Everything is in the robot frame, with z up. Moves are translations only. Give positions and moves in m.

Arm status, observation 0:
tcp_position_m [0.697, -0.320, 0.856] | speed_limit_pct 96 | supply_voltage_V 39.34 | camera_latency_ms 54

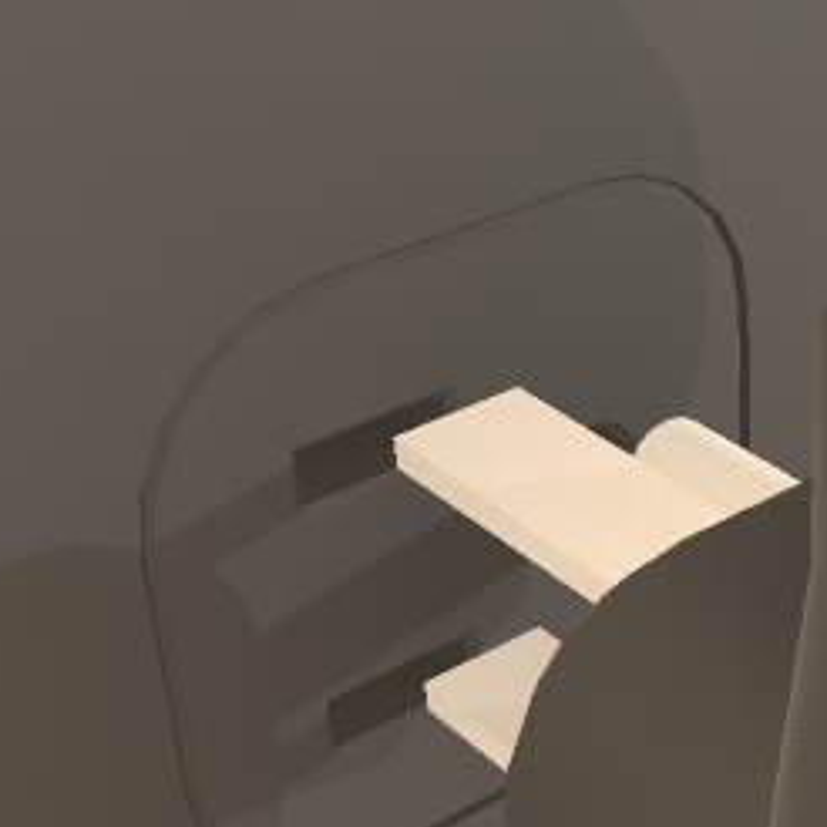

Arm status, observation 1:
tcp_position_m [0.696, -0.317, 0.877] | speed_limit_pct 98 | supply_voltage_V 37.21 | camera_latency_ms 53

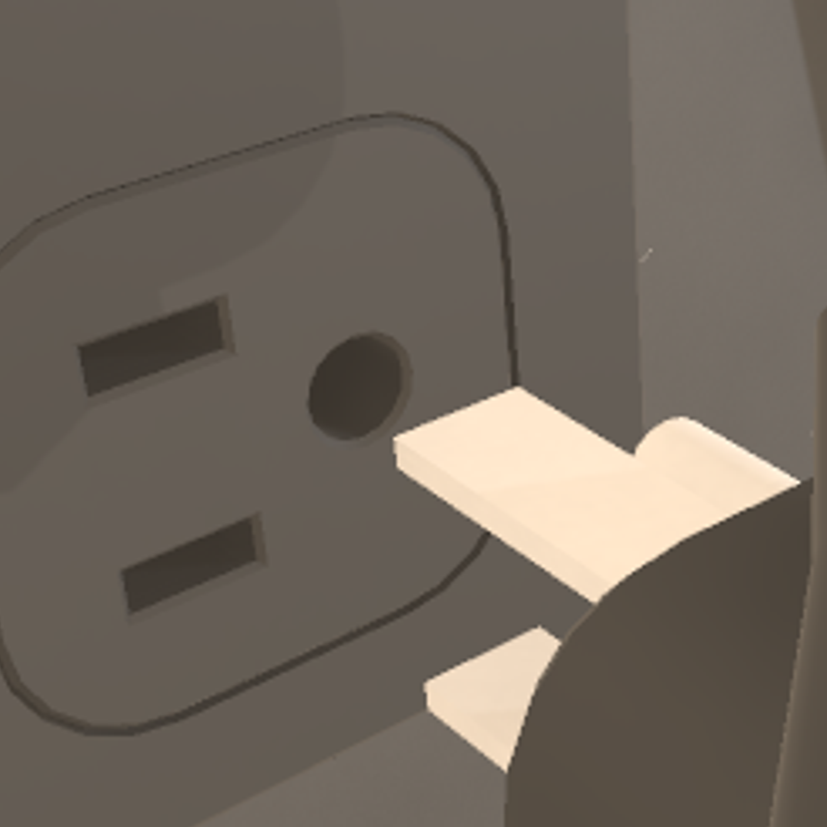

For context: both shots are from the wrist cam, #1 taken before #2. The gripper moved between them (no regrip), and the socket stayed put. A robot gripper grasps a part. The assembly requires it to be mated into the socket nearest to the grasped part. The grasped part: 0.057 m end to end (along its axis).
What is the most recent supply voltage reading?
37.21 V
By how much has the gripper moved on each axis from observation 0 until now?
[-0.001, 0.003, 0.021]
